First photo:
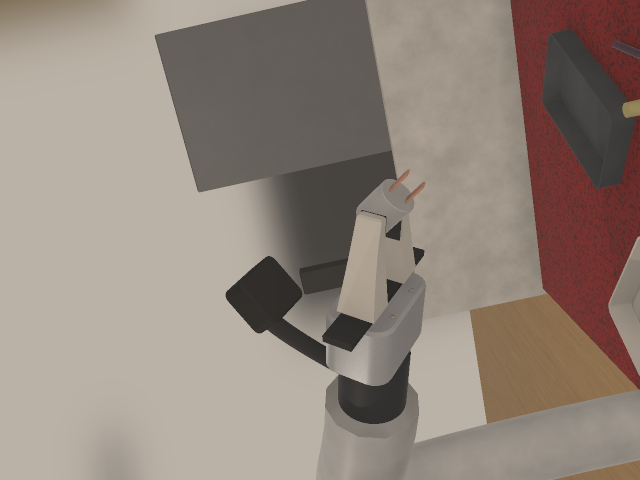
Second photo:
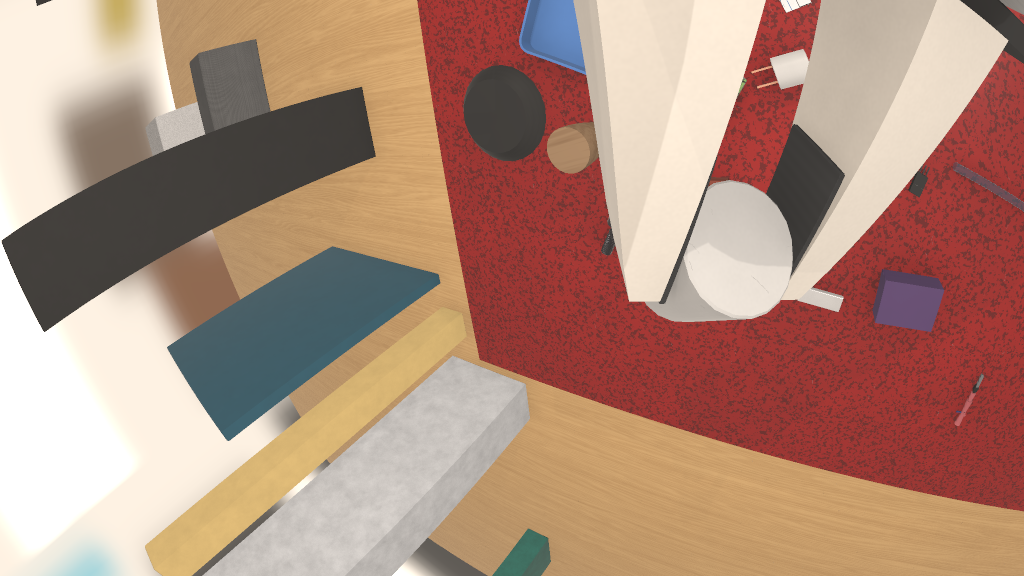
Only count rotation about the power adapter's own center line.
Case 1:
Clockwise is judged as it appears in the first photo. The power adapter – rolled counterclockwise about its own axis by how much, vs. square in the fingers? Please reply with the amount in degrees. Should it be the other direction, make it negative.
13
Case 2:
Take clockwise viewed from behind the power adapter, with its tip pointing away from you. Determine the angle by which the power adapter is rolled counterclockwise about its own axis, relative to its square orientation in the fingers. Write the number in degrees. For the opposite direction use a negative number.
-13
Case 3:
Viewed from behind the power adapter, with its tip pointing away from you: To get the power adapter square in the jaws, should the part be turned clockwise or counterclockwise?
Counterclockwise
